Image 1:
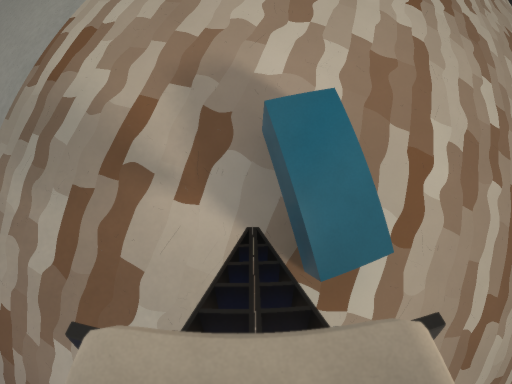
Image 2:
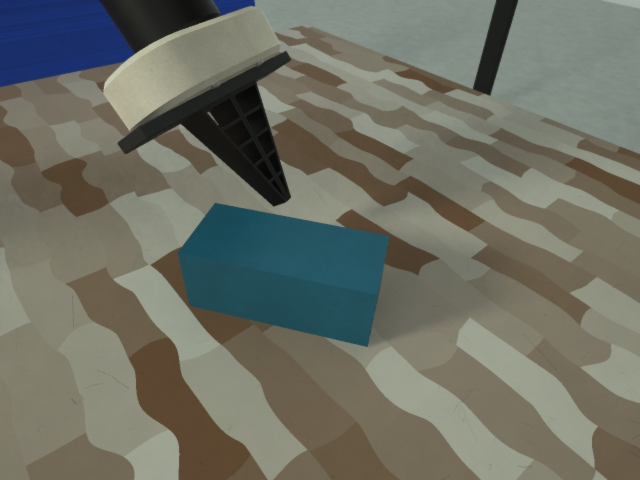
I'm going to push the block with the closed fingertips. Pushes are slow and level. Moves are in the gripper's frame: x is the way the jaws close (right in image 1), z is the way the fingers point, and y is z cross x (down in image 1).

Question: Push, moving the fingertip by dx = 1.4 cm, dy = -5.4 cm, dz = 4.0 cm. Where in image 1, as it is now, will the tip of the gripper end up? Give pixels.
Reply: (275, 107)

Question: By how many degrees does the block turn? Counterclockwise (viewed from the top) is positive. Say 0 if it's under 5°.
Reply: -12

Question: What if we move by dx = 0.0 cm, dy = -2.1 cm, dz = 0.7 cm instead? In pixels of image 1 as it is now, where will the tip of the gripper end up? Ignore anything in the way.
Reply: (251, 188)
